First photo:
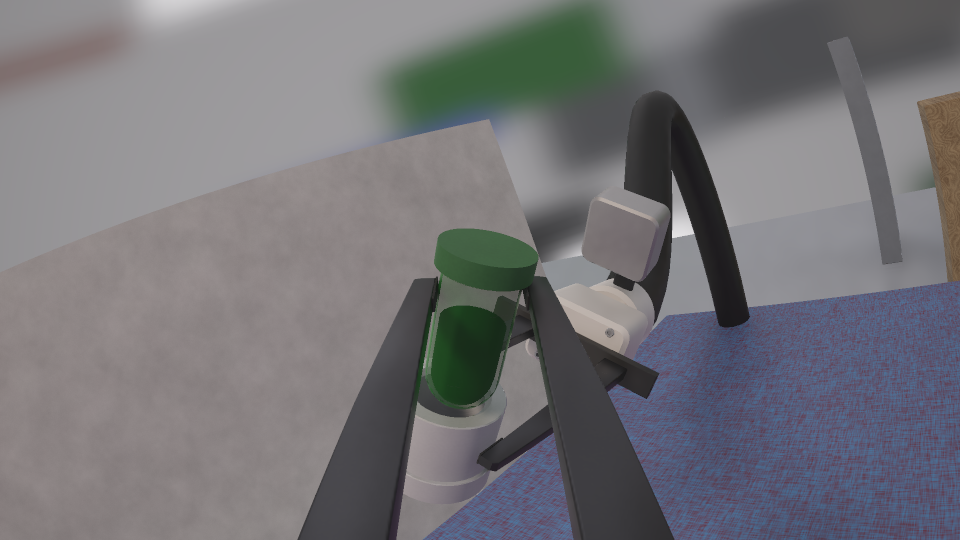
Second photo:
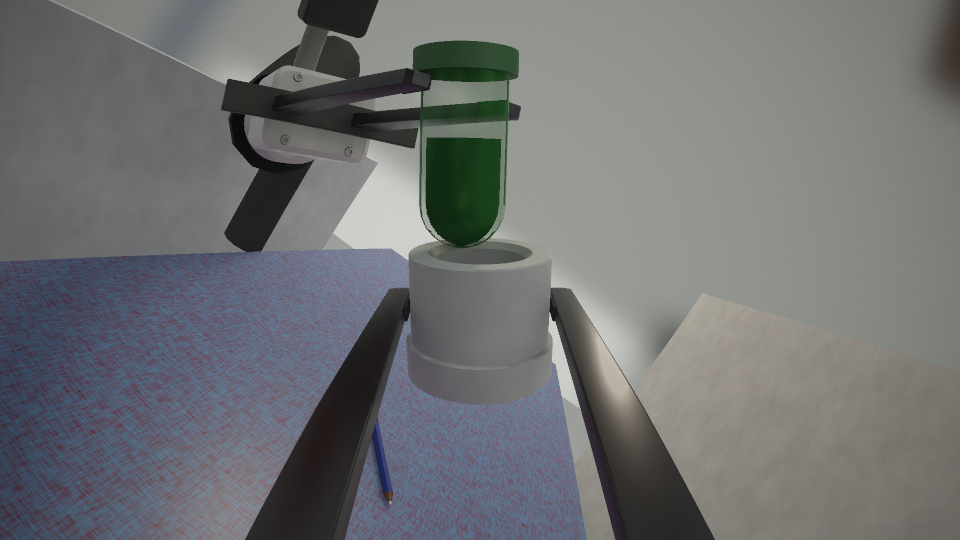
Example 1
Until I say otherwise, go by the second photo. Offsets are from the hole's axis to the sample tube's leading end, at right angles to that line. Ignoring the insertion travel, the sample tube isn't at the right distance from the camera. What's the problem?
It's too far from the camera.
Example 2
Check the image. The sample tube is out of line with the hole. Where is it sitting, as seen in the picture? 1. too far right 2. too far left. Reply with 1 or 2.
2
